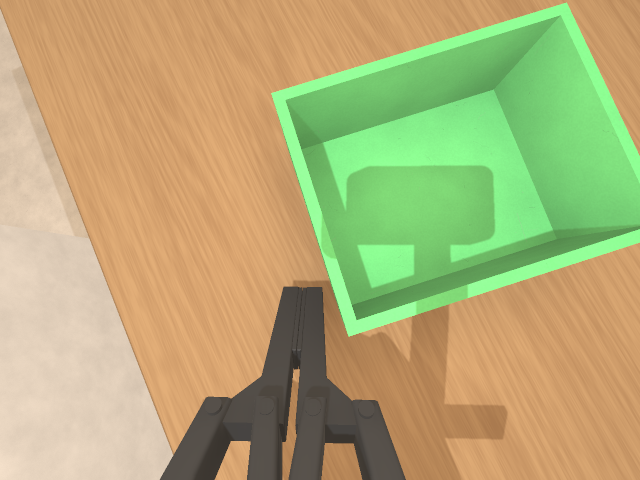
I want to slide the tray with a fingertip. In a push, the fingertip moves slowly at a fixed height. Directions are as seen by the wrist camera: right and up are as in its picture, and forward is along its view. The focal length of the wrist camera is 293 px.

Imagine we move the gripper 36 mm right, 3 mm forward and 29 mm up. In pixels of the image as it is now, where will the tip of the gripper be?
(381, 231)

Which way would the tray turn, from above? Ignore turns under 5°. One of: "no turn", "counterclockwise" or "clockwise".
no turn

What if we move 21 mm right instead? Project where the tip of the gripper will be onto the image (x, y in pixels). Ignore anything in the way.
(349, 296)
